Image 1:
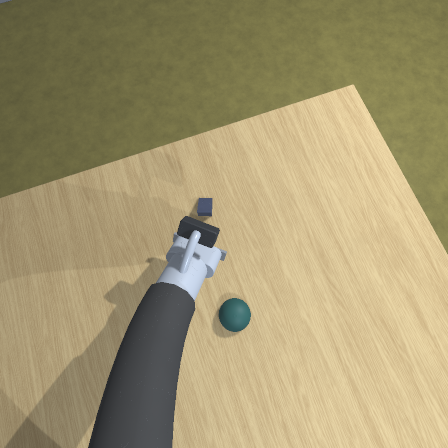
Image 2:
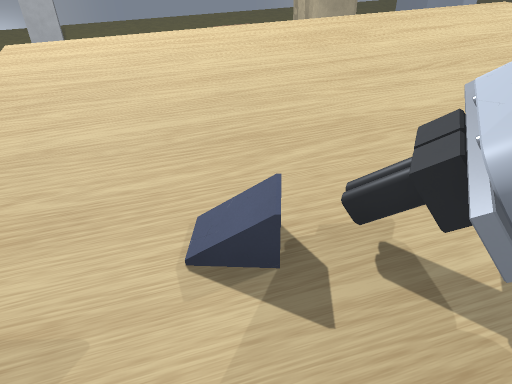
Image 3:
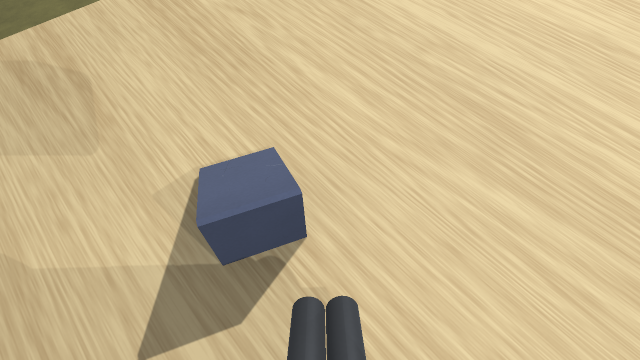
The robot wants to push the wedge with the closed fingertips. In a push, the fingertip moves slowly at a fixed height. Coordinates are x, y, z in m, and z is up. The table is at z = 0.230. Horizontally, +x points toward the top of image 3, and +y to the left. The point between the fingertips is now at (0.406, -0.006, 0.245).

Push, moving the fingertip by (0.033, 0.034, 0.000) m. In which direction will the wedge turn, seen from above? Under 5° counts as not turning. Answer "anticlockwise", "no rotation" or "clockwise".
clockwise
